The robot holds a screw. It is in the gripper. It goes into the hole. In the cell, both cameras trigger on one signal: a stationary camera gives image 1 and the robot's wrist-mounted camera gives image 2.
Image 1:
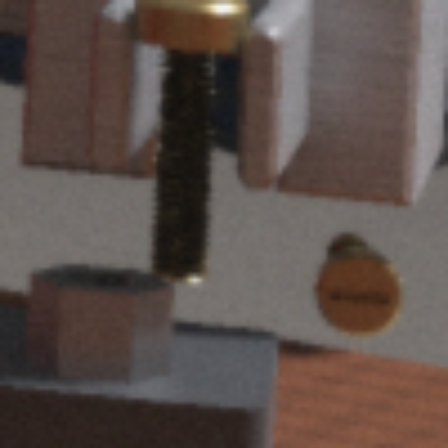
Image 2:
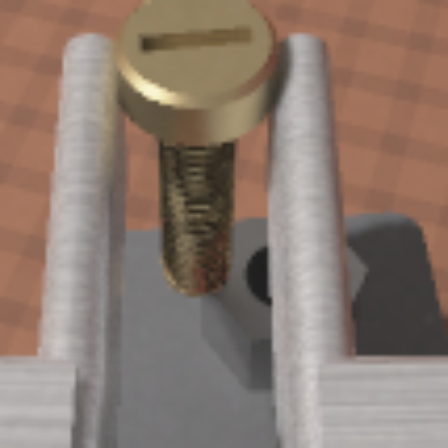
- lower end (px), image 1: [178, 276]
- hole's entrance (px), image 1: [101, 279]
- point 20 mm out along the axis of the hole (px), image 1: [111, 82]
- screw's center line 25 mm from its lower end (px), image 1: [190, 29]
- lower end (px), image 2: [196, 269]
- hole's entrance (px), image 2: [285, 275]
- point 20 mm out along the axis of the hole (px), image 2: [299, 126]
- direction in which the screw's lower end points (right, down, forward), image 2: [0.00, 0.67, 0.74]
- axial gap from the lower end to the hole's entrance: 1.1 mm
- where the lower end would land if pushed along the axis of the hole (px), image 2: [196, 276]
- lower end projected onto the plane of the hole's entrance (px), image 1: [177, 287]
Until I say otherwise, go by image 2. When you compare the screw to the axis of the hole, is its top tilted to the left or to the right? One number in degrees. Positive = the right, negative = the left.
0
